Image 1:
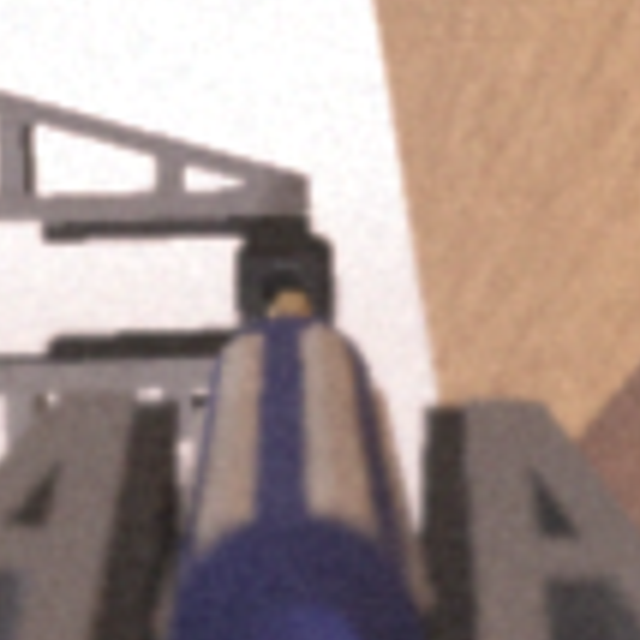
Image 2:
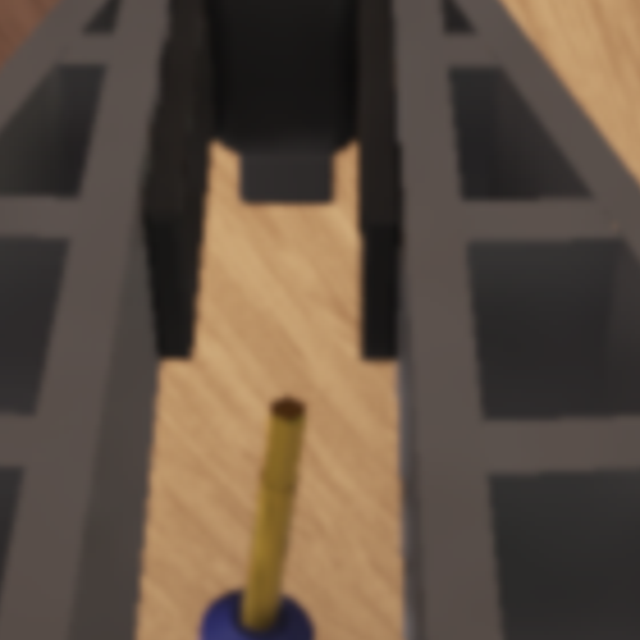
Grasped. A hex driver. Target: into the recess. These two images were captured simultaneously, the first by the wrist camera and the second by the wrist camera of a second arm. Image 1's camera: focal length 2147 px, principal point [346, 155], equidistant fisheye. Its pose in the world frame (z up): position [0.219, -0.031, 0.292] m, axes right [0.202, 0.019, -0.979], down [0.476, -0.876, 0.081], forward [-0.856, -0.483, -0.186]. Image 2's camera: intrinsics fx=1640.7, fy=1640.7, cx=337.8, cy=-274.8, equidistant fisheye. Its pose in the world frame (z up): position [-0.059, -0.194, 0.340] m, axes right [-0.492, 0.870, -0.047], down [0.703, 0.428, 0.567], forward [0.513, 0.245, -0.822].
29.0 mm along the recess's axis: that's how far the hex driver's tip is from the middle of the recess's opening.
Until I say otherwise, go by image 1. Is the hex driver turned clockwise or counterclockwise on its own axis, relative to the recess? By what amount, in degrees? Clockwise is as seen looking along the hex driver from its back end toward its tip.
Unclear from this view: somewhere between 17° clockwise and 17° counterclockwise. I'd look again from closer, or from another side.
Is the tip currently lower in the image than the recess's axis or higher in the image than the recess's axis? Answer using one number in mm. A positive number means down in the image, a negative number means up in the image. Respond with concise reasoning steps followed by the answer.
Tip at [291, 310], recess at [284, 288]
Gap along the axis ≈ 29.0 mm
Pushed straight in, it lands at [294, 292]
Its miss has a component of 4.8 px down in the image
Scale that way ≈ 9.51 px/mm
Offset = 4.8 / 9.51 = 0.5 mm
Final answer: 0.5
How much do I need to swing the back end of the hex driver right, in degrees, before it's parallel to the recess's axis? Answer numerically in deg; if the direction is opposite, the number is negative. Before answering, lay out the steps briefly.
Tip at [291, 310]
50 mm back along its center line: [292, 432]
If it were straight, that would be at [283, 355]
The difference has a component of 9.5 px right
At about 14.63 px/mm, that's 9.5 / 14.63 = 0.6 mm
Its back end leans asin(0.6 / 50) = 1° that way, so its tip points left
Final answer: -1
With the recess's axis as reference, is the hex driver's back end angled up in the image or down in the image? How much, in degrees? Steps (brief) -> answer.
Tip at [291, 310]
50 mm back along its center line: [292, 432]
If it were straight, that would be at [283, 355]
The difference has a component of 77.1 px down in the image
At about 14.53 px/mm, that's 77.1 / 14.53 = 5.3 mm
Its back end leans asin(5.3 / 50) = 6° that way, so its tip points up in the image
Final answer: 6° down
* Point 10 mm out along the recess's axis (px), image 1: [283, 293]
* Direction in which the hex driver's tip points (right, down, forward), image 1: [-0.03, -0.10, 0.99]
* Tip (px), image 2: [288, 408]
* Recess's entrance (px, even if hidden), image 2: [288, 174]
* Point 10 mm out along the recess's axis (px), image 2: [290, 266]
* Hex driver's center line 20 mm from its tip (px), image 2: [270, 536]
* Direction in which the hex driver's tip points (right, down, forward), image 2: [0.11, -0.90, -0.42]
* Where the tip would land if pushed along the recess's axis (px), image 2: [281, 166]
